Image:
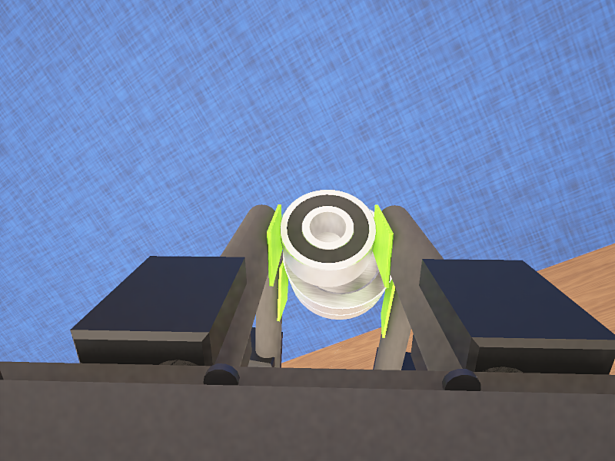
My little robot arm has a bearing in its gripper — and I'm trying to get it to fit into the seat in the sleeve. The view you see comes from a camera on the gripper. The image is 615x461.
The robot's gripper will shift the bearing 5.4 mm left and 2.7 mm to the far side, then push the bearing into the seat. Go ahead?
No. That move goes the wrong way. Swing the bearing's tail end 10 degrees to the near side, pivoting on its leading end. Shift the bearing 5.4 mm right and 2.7 mm to the far side. Then push it straight in.
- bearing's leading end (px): (327, 246)
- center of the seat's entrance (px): (339, 251)
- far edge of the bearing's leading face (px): (328, 210)
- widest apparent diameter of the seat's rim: 83 px
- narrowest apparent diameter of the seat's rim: 78 px
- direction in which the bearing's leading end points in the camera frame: [0.03, 0.55, 0.84]
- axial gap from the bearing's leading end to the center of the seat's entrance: 13.2 mm
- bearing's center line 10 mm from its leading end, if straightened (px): (327, 237)
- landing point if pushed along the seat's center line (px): (327, 256)
